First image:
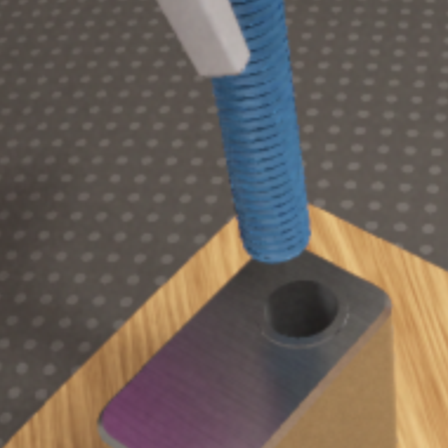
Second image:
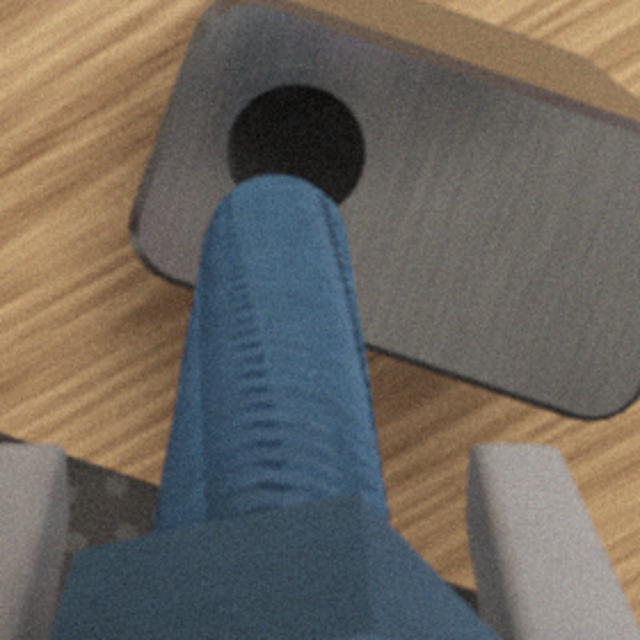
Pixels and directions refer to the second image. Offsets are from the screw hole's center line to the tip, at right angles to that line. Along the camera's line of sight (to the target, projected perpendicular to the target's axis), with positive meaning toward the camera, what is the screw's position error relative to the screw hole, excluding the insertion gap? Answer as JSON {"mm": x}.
{"mm": -5}
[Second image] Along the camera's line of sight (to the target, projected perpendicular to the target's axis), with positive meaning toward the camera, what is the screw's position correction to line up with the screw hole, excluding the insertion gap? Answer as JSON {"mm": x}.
{"mm": 5}
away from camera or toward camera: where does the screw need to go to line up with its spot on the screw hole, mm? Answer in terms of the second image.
toward camera, 5 mm
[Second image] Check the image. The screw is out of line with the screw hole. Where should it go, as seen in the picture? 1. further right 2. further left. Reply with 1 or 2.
1
